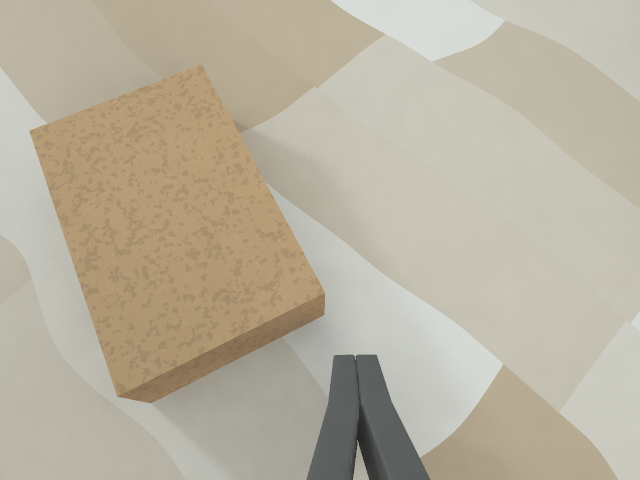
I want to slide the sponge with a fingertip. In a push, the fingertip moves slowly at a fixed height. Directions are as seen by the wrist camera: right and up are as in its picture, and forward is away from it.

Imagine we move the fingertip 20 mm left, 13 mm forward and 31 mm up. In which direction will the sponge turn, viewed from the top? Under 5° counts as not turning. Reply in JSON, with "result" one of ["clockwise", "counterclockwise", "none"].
{"result": "counterclockwise"}
